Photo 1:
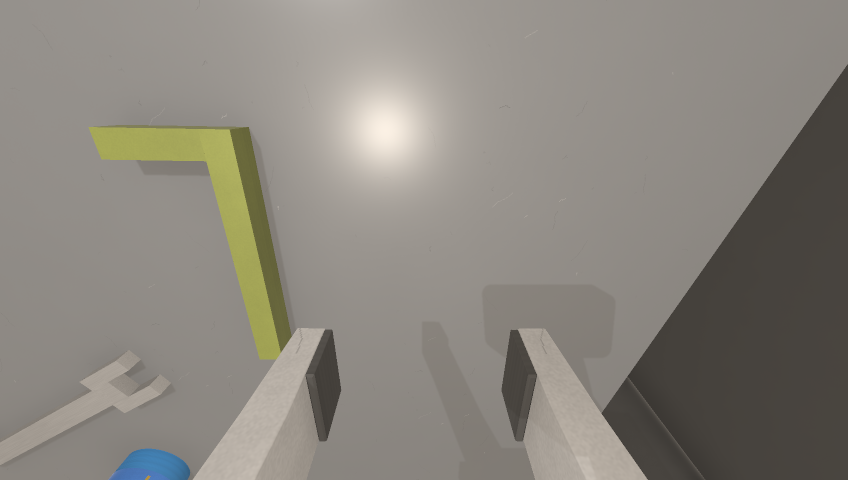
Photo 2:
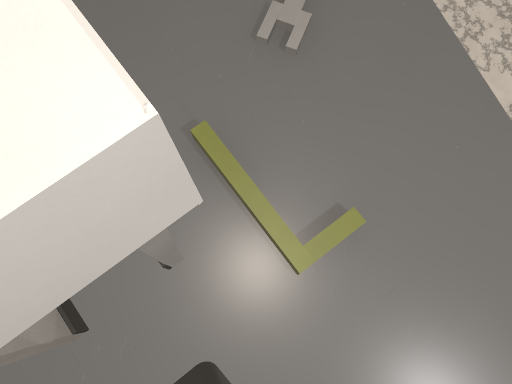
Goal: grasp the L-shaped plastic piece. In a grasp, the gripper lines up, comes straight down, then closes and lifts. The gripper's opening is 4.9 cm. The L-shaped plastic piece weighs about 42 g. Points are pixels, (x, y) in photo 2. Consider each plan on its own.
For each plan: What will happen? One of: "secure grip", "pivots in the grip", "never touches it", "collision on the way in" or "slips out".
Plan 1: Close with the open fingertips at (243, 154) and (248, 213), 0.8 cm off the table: collision on the way in
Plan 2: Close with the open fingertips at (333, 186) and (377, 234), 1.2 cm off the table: secure grip
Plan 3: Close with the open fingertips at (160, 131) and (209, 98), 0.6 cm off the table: never touches it
